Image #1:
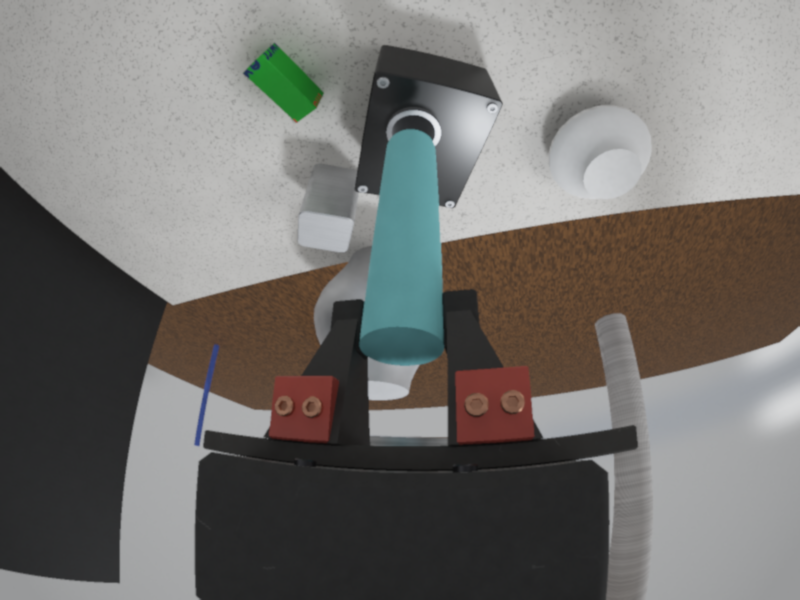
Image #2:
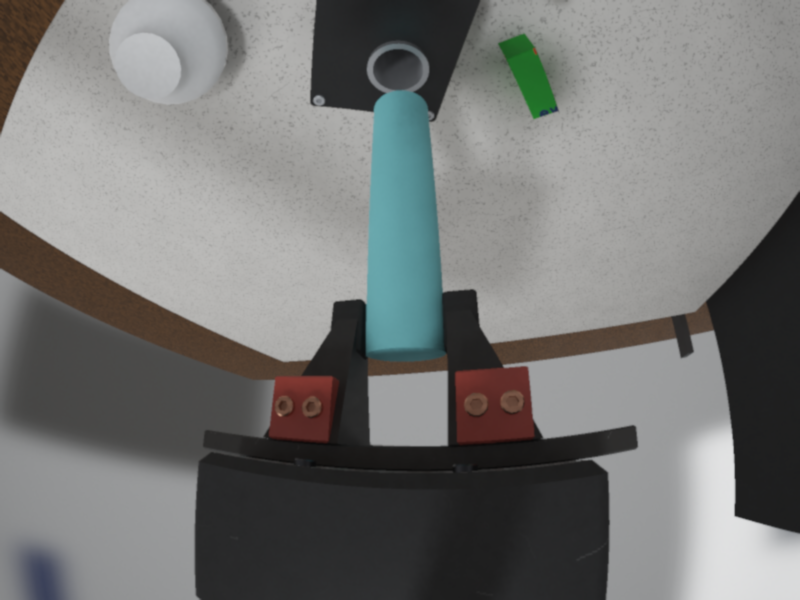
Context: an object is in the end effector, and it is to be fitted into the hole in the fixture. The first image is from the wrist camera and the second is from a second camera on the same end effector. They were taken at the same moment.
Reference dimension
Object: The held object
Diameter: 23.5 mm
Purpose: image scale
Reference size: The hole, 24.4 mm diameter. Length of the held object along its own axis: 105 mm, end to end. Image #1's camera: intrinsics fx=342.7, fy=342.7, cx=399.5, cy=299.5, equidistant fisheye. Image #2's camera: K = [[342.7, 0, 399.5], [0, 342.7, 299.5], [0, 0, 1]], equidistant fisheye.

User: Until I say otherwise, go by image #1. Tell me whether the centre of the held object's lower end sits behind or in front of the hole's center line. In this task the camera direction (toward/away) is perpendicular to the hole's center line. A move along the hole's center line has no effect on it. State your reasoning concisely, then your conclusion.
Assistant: Image #1: tip at (410, 150), hole at (413, 133)
Image #2: tip at (400, 111), hole at (398, 70)
Let g be the gap along the axis, d the offset away from image #1's camera, and s the offset to the right in image #1
s ≈ -1.3 mm
In image #1 it looks 8.6 mm out along the axis: 0.53 g + 0.85 d + 0.01 s = 8.6
In image #2 it looks 18.7 mm out along the axis: 0.46 g - 0.89 d + 0.04 s = 18.7
Solving: g = 27.4 mm, d = -6.9 mm
=> In front
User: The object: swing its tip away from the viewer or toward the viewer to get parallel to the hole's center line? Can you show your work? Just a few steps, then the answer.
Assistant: Tip at (410, 150)
50 mm back along its center line: (407, 216)
If it were straight, that would be at (410, 224)
The difference has a component of 7.8 px toward the viewer
At about 1.8 px/mm, that's 7.8 / 1.8 = 4.3 mm
Its tail end leans asin(4.3 / 50) = 5° that way, so its tip points away from the viewer
=> Toward
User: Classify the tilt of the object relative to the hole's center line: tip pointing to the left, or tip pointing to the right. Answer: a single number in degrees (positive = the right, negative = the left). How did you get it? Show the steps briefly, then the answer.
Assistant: Tip at (410, 150)
50 mm back along its center line: (407, 216)
If it were straight, that would be at (410, 224)
The difference has a component of 2.2 px to the left
At about 2.64 px/mm, that's 2.2 / 2.64 = 0.8 mm
Its tail end leans asin(0.8 / 50) = 1° that way, so its tip points to the right
=> +1
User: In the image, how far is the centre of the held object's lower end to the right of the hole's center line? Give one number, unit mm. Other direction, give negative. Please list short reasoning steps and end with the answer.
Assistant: Tip at (410, 150), hole at (413, 133)
Gap along the axis ≈ 27.5 mm
Pushed straight in, it lands at (411, 122)
Its miss has a component of 2.4 px to the left
Scale that way ≈ 1.83 px/mm
Offset = 2.4 / 1.83 = 1.3 mm
=> -1.3
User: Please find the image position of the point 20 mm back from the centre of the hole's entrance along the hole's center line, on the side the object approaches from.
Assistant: (413, 153)
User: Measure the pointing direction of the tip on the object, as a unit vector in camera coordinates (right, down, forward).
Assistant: [0.05, -0.82, 0.58]
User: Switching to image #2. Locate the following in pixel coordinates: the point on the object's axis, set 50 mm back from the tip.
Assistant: (402, 199)
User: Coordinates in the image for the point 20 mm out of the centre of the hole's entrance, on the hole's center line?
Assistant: (397, 89)
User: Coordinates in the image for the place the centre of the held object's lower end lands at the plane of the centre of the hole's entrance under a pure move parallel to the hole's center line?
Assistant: (401, 81)
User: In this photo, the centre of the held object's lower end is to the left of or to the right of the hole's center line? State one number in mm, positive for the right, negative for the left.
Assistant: +1.6
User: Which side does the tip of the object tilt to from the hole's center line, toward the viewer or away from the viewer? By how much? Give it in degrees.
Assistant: Toward, 5 degrees
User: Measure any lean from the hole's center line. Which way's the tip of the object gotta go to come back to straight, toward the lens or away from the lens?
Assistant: Away
